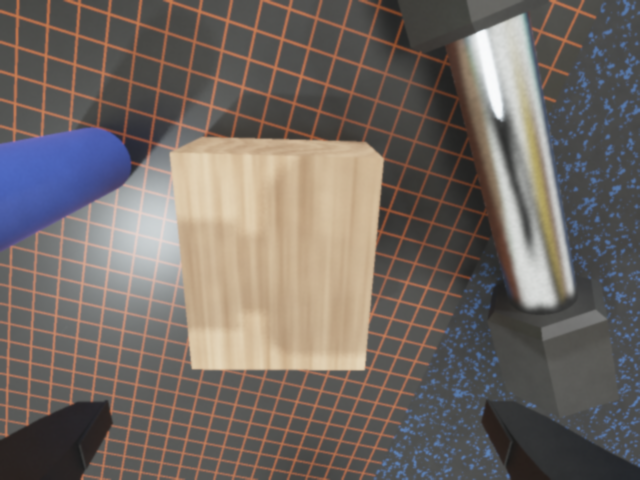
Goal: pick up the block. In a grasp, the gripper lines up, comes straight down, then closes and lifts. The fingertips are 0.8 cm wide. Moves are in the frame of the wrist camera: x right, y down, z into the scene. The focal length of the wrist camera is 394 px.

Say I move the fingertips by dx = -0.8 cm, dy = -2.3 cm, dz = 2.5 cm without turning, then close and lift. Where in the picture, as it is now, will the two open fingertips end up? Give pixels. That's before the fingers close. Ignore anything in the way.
(126, 312) and (431, 314)

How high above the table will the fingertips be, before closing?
3.5 cm

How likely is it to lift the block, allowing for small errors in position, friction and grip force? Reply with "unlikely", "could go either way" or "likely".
could go either way

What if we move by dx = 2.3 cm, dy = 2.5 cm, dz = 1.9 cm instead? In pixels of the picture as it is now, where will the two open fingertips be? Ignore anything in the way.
(212, 463) and (529, 461)

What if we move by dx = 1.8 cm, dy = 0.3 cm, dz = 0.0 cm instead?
(174, 423) and (544, 422)
